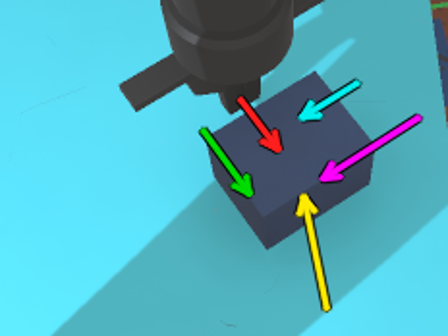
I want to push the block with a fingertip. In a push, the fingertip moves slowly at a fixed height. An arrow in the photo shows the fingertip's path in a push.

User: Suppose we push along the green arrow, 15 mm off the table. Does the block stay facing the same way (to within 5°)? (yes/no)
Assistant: no

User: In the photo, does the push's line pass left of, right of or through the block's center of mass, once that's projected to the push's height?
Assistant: Left of it

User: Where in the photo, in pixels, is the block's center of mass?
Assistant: [290, 161]

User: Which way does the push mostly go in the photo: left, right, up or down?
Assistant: down

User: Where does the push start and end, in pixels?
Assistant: From [203, 130] to [249, 193]
